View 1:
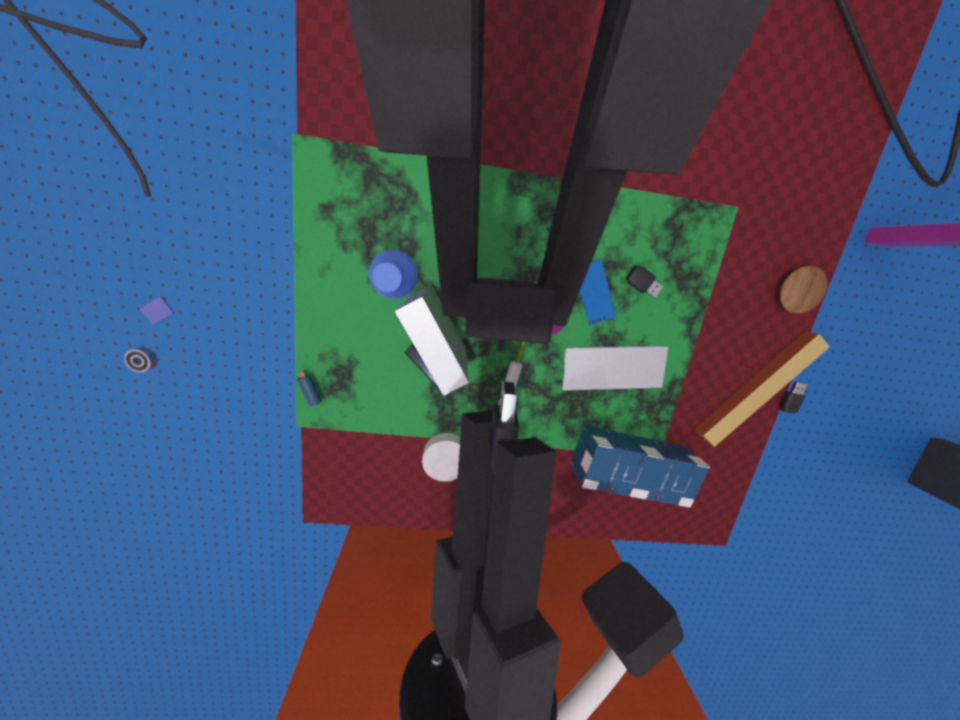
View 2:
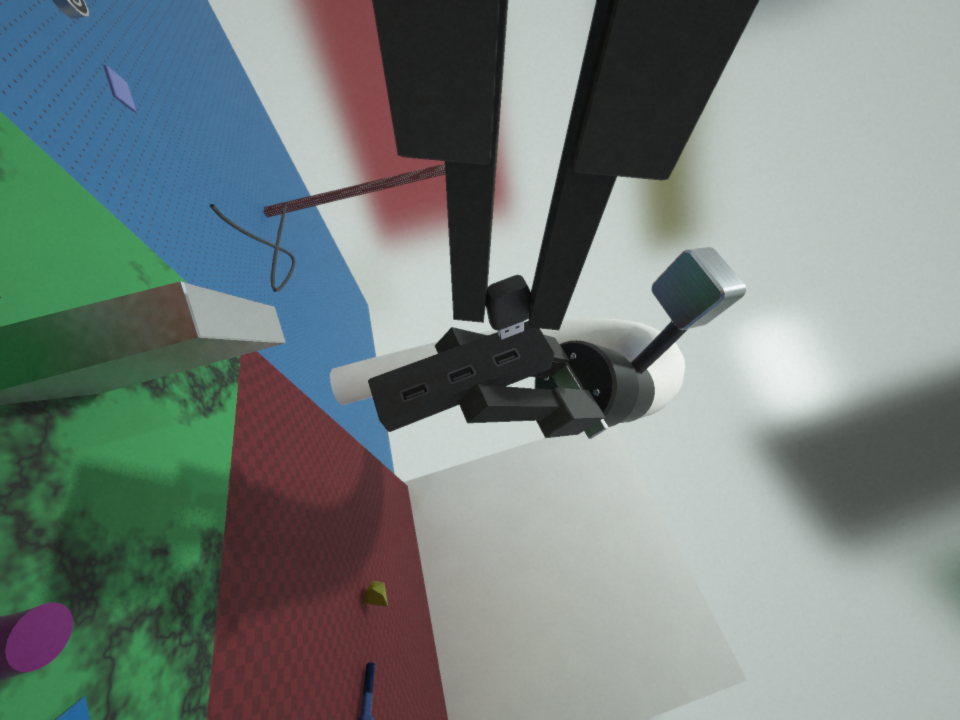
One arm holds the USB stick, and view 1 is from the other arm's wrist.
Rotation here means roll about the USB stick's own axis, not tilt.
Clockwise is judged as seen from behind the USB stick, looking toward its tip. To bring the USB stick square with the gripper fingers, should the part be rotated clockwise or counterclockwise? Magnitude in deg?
26 degrees clockwise

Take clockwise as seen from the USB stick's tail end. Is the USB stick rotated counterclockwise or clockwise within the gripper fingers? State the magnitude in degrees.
26 degrees counterclockwise

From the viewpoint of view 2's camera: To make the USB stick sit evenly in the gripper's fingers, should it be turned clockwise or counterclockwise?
Clockwise

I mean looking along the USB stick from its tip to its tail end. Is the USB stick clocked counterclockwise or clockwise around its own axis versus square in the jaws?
Clockwise
